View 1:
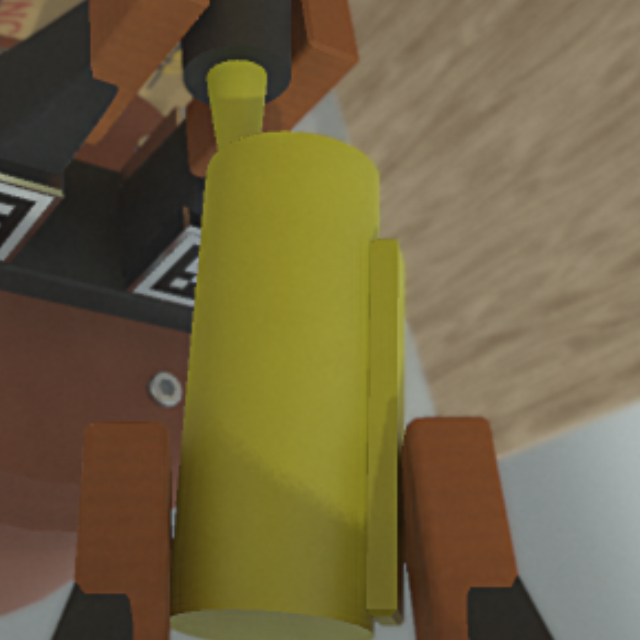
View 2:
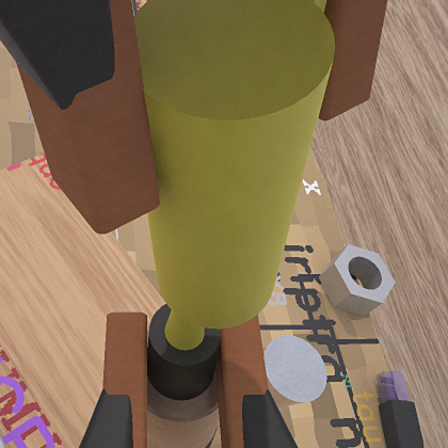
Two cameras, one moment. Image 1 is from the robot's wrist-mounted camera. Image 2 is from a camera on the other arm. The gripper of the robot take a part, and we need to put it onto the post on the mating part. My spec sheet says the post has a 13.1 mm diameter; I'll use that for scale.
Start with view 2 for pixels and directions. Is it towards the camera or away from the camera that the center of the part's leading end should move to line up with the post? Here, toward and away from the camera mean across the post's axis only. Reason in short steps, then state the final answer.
View 2: leading end at (215, 274), post at (188, 302)
View 1: leading end at (292, 176), post at (239, 164)
Let g be the gap along the axis, d the offset away from view 2's camera, and s the offset to the right in view 2
s ≈ 3.3 mm
In view 2 it looks 4.7 mm out along the axis: 0.44 g + 0.9 d - 0.04 s = 4.7
In view 1 it looks 1.4 mm out along the axis: 0.85 g - 0.37 d + 0.37 s = 1.4
Solving: g = 2.1 mm, d = 4.3 mm
Answer: towards
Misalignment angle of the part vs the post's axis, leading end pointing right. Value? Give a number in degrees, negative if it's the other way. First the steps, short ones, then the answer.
Leading end at (215, 274)
30 mm back along its center line: (221, 148)
If it were straight, that would be at (242, 137)
The difference has a component of 18.7 px left
At about 9.5 px/mm, that's 18.7 / 9.5 = 2.0 mm
Its rear end leans asin(2.0 / 30) = 4° that way, so its leading end points right
Answer: +4
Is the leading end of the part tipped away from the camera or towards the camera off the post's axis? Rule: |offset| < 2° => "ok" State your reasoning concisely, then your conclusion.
If it were straight, the part would be seen about 30° from end-on
It's seen about 26° from end-on
Its rear end leans 30 - 26 = 4° towards the camera, so its leading end points away from the camera
Answer: away
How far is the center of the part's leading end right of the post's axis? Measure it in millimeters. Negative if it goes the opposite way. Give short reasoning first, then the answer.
Leading end at (215, 274), post at (188, 302)
Gap along the axis ≈ 2.2 mm
Pushed straight on, it lands at (214, 280)
Its miss has a component of 21.9 px right
Scale that way ≈ 6.64 px/mm
Offset = 21.9 / 6.64 = 3.3 mm
Answer: +3.3
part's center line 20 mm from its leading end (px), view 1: (283, 359)
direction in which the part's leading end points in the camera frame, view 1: [0.07, -0.87, 0.48]
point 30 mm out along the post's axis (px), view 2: (204, 177)
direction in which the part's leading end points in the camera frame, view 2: [0.08, 0.52, 0.85]
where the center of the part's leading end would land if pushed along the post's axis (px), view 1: (291, 158)
